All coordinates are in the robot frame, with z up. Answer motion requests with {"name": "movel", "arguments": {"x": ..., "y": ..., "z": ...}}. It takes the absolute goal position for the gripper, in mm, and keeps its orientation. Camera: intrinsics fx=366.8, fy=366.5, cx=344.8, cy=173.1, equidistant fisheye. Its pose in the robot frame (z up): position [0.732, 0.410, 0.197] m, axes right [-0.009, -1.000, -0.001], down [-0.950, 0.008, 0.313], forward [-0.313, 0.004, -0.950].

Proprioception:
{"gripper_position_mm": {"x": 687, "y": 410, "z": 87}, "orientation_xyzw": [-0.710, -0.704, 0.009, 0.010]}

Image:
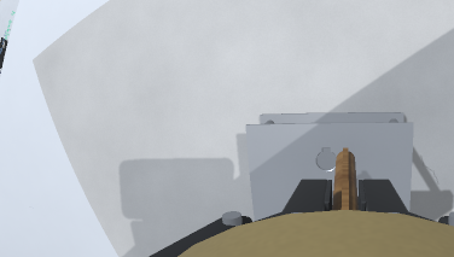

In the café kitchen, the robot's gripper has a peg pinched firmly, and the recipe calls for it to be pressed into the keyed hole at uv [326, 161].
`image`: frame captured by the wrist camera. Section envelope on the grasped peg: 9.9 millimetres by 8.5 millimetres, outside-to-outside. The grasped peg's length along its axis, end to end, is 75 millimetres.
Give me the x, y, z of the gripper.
{"x": 687, "y": 410, "z": 87}
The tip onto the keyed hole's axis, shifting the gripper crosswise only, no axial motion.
{"name": "movel", "arguments": {"x": 684, "y": 419, "z": 87}}
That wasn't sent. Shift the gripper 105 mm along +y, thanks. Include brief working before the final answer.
Now at {"x": 687, "y": 410, "z": 87}
Move by {"x": 0, "y": 105, "z": 0}
x: 687 + 0 = 687
y: 410 + 105 = 515
z: 87 + 0 = 87
=> {"name": "movel", "arguments": {"x": 687, "y": 515, "z": 87}}
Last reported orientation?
[-0.710, -0.704, 0.009, 0.010]
